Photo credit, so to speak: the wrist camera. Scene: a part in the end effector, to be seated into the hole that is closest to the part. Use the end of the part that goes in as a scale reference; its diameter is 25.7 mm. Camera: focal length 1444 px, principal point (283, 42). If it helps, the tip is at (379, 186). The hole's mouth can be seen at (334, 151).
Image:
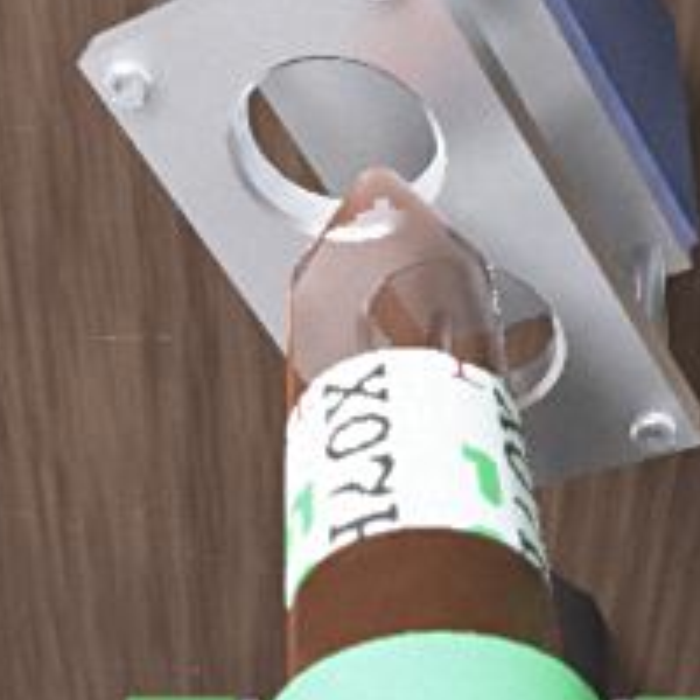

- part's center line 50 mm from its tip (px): (406, 461)
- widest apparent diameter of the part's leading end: 46 px
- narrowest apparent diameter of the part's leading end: 37 px
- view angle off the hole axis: 36°
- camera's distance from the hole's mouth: 20.4 cm
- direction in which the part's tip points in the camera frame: [0.00, -0.51, 0.86]
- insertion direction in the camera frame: [0.20, -0.50, 0.84]
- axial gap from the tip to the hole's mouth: 3.5 mm
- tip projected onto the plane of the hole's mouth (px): (383, 171)
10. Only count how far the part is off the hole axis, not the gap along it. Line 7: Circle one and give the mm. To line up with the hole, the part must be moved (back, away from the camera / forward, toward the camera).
Forward, toward the camera, 1.2 mm
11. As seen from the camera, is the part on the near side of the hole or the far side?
far
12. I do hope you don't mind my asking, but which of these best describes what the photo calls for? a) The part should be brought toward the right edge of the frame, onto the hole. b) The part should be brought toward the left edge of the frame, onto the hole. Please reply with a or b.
b
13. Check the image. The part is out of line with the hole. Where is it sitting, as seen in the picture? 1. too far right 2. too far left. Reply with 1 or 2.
1
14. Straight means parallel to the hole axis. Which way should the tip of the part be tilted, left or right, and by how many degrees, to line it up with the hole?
Right, 11 degrees
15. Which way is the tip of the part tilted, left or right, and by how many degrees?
Left, 11 degrees
